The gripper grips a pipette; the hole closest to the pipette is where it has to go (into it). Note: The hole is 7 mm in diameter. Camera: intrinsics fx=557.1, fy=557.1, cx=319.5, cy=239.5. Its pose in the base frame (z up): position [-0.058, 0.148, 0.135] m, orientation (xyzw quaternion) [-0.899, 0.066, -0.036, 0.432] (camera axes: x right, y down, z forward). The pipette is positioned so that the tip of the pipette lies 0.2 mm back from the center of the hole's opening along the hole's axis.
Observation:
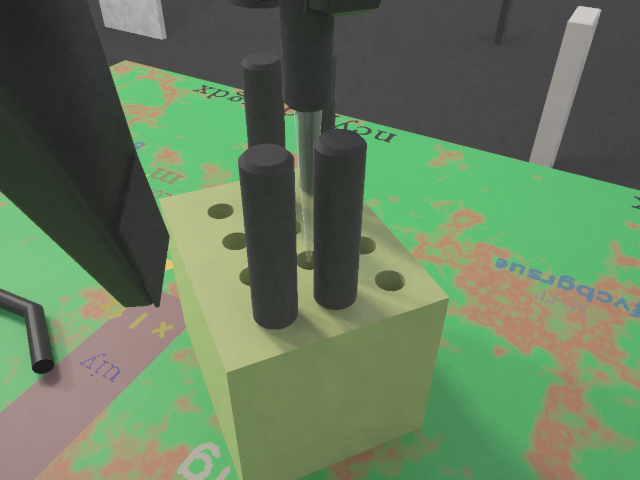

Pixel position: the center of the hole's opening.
(310, 260)

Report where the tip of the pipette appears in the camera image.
(309, 260)

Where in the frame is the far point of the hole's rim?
(310, 250)

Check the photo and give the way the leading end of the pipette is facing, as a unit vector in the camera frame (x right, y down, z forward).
[-0.01, 0.78, 0.63]

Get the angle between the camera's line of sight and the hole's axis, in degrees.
49.3

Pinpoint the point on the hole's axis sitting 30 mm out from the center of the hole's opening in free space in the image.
(309, 147)

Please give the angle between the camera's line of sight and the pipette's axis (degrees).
49.1

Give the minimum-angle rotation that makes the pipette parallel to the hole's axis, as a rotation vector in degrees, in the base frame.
[0, 0, 0]

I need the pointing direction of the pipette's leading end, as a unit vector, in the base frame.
[0.00, 0.00, -1.00]

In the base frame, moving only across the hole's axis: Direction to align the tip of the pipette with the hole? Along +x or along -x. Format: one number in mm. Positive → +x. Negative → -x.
0.3

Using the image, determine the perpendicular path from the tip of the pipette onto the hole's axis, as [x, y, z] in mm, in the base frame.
[0.3, 0.3, 0.0]

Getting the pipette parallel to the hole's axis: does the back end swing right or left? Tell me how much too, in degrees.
0.0 deg
